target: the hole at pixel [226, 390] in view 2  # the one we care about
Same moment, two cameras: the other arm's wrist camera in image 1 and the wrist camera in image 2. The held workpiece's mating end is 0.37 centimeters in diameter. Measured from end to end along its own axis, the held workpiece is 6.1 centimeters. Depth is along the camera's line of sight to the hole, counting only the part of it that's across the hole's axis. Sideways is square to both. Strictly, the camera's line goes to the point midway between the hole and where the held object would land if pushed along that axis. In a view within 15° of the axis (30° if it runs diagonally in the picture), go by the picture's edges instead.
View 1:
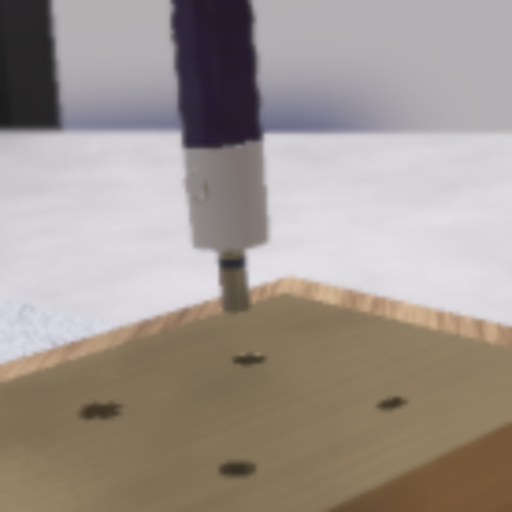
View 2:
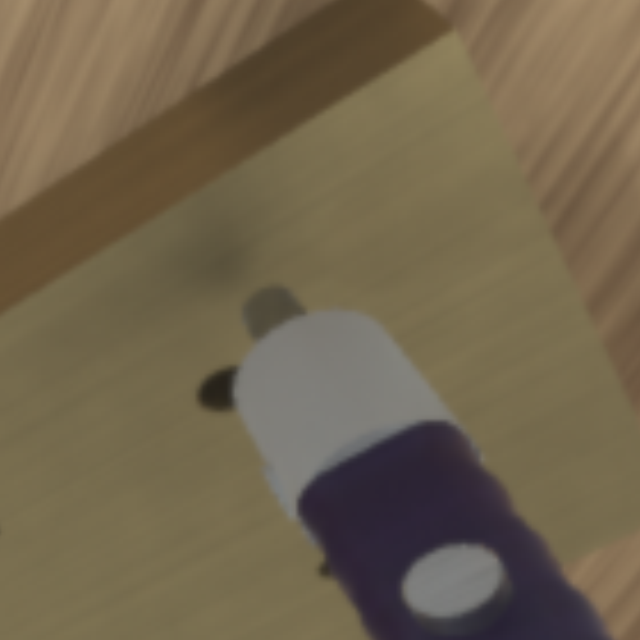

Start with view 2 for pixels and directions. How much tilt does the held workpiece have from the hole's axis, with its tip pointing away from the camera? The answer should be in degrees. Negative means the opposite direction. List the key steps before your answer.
If it were straight, the held workpiece would be seen about 39° from end-on
It's seen about 37° from end-on
Its rear end leans 39 - 37 = 2° towards the camera, so its tip points away from the camera
Final answer: 2
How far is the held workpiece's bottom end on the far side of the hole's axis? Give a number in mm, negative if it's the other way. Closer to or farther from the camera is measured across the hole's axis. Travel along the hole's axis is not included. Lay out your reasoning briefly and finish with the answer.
View 2: tip at [267, 308], hole at [226, 390]
View 1: tip at [236, 309], hole at [248, 358]
Let g be the gap along the axis, d the offset away from view 2's camera, and s the offset to the right in view 2
s ≈ 5.2 mm
In view 2 it looks -3.8 mm out along the axis: 0.65 g + 0.76 d - 0.02 s = -3.8
In view 1 it looks 6.4 mm out along the axis: 0.95 g - 0.25 d + 0.21 s = 6.4
Solving: g = 3.5 mm, d = -7.9 mm
Final answer: -7.9
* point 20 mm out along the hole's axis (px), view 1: [239, 198]
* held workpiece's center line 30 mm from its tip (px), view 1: [217, 78]
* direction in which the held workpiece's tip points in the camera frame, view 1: [0.09, 0.99, 0.12]
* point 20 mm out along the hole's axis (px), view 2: [324, 561]
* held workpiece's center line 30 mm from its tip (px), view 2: [447, 580]
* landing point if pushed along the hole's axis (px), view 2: [251, 282]
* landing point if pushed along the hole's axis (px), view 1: [237, 335]
